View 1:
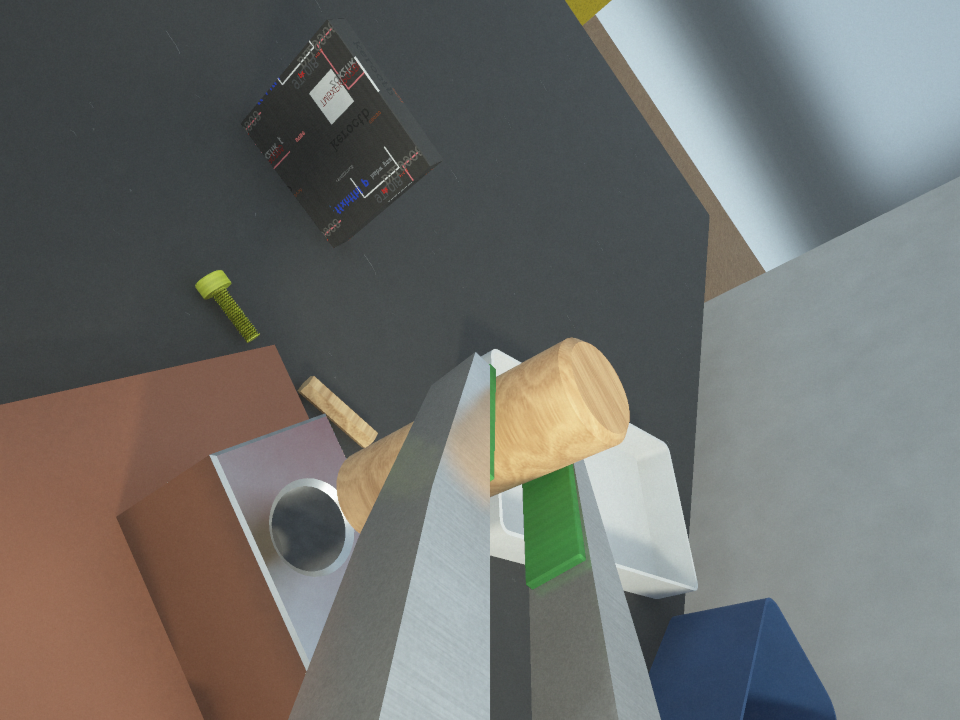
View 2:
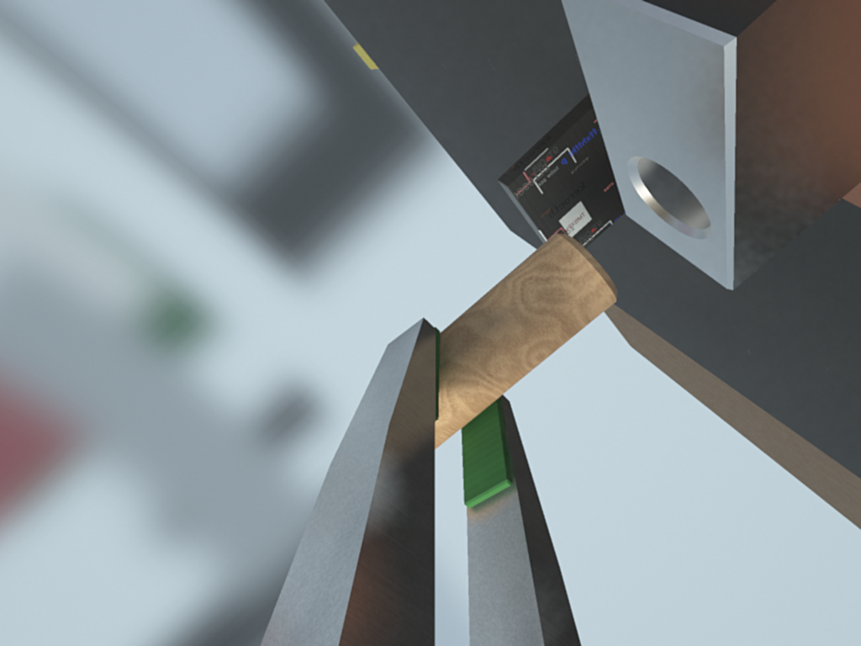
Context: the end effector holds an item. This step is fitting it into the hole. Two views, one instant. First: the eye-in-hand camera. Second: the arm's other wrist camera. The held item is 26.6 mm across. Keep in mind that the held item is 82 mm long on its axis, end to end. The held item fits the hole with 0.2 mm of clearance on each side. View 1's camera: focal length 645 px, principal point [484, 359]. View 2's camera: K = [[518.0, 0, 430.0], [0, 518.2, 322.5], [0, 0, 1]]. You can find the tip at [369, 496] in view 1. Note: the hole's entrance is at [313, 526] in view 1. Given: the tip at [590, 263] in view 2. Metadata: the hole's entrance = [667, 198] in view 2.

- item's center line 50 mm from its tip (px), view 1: [496, 436]
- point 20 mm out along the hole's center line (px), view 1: [352, 508]
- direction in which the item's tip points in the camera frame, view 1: [-0.74, 0.42, 0.53]
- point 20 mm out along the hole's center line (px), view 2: [612, 247]
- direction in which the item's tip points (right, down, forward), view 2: [0.75, -0.65, -0.15]
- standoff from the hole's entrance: 27 mm
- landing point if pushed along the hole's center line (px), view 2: [663, 198]
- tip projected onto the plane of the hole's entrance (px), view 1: [316, 521]
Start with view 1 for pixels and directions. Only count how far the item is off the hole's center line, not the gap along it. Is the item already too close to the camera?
No
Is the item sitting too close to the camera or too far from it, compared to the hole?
Too far
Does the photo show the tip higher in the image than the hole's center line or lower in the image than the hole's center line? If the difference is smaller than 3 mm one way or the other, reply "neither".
neither
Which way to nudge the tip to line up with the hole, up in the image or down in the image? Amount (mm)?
down, 1 mm
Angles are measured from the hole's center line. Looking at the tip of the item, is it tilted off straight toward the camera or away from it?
Toward
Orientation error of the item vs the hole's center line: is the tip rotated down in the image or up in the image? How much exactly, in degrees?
down, 1°
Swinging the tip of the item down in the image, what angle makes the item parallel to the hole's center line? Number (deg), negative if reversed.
-1
